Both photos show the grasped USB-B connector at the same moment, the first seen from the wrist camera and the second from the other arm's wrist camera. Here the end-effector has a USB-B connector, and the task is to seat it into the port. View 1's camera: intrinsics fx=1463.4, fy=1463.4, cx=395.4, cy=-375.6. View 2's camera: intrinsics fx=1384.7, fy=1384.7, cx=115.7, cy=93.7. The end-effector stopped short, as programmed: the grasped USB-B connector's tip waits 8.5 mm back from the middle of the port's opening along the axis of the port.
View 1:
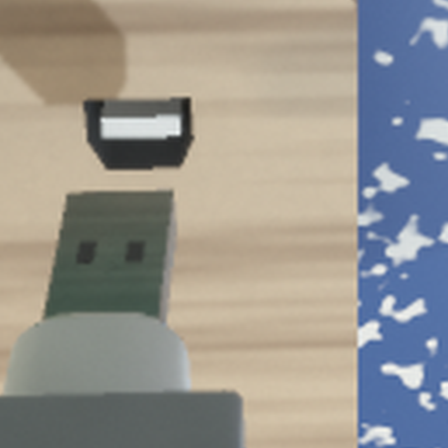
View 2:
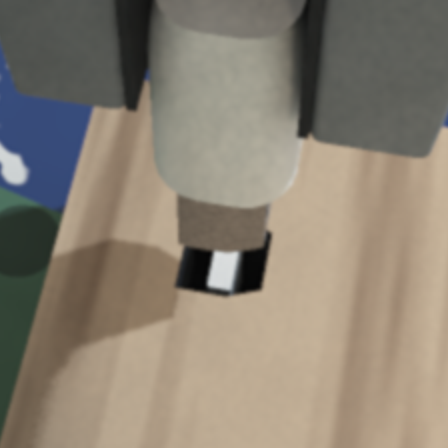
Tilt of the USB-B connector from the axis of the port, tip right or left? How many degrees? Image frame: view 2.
Left, 0.2°

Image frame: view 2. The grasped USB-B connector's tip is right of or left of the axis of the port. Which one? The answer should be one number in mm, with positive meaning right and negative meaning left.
0.2
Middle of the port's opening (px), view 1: (140, 134)
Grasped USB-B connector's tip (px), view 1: (124, 222)
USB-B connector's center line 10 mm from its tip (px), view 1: (106, 338)
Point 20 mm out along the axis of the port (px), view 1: (107, 354)
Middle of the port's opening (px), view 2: (225, 254)
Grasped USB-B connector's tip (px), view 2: (227, 213)
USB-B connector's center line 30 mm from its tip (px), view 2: (232, 11)
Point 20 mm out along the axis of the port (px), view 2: (226, 143)
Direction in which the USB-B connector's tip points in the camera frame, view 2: [0.06, 0.55, 0.83]
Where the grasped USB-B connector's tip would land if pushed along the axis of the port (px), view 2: (227, 256)
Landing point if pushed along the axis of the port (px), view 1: (137, 136)
